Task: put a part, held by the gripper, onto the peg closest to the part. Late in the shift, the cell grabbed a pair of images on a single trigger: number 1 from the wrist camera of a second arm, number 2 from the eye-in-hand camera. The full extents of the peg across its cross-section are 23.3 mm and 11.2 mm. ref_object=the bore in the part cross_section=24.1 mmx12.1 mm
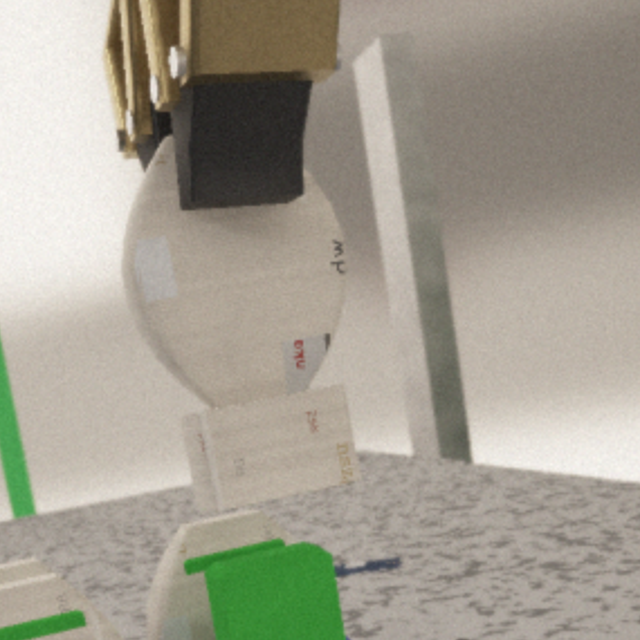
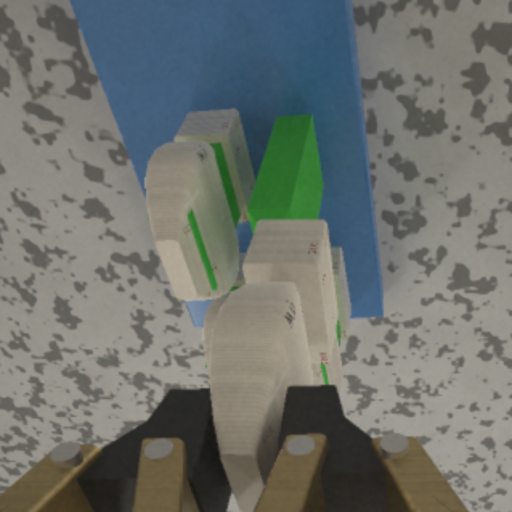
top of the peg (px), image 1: (265, 553)
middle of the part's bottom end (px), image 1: (278, 495)
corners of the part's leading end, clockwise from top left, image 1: (196, 509), (331, 479), (363, 480), (217, 513)
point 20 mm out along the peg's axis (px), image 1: (248, 454)
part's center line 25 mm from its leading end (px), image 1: (253, 365)
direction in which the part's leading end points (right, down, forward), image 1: [0.19, 0.97, 0.12]
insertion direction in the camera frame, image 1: [0.17, 0.97, 0.15]
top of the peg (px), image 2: (277, 253)
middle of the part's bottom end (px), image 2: (300, 271)
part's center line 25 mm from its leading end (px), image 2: (284, 335)
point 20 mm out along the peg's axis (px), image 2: (266, 298)
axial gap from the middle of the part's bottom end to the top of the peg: 12.0 mm
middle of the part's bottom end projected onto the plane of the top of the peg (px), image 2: (305, 245)
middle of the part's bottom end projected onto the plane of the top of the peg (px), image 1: (288, 556)
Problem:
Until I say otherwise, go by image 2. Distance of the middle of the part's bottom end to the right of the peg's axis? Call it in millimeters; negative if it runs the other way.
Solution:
6.7
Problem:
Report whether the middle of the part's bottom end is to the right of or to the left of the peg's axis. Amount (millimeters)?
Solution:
6.7 mm right
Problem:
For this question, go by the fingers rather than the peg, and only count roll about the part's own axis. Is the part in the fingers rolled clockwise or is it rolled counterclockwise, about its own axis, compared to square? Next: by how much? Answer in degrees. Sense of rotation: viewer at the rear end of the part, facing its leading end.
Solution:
0°
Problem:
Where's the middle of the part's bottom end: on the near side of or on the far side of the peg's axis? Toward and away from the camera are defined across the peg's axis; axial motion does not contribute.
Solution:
near side
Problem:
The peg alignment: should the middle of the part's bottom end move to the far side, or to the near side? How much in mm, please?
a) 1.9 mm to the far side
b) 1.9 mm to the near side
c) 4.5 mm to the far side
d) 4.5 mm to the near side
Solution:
c
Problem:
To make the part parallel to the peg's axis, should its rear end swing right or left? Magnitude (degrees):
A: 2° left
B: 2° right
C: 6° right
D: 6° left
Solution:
B
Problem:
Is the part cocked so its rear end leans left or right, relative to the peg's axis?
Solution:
left
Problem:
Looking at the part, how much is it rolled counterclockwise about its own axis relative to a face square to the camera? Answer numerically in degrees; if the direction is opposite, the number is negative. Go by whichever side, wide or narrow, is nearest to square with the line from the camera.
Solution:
20
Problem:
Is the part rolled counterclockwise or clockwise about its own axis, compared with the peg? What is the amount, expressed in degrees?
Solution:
3° clockwise
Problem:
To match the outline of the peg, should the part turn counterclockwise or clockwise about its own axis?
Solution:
counterclockwise
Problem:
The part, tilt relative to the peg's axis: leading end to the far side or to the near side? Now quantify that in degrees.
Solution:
1° to the near side
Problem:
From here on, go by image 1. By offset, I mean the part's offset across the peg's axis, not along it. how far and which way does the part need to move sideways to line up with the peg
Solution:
4.3 mm left
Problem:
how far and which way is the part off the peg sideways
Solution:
4.3 mm right
